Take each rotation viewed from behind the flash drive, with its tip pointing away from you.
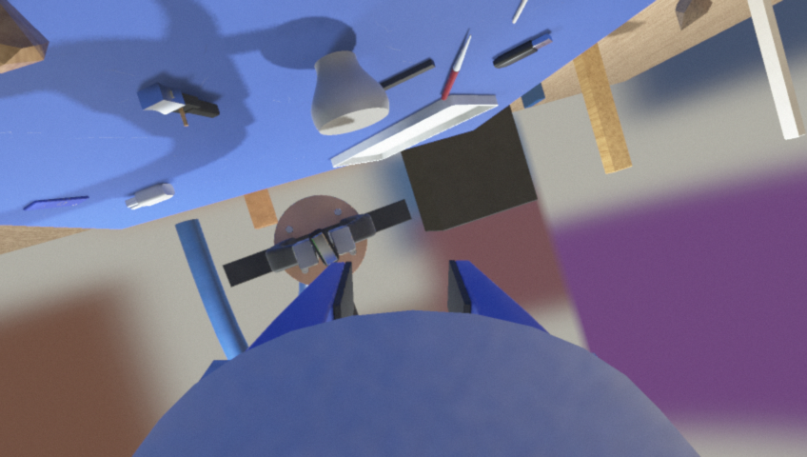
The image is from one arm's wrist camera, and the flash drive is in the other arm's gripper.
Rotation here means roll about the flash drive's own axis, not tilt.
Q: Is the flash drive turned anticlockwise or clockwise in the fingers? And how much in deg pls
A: 10° clockwise
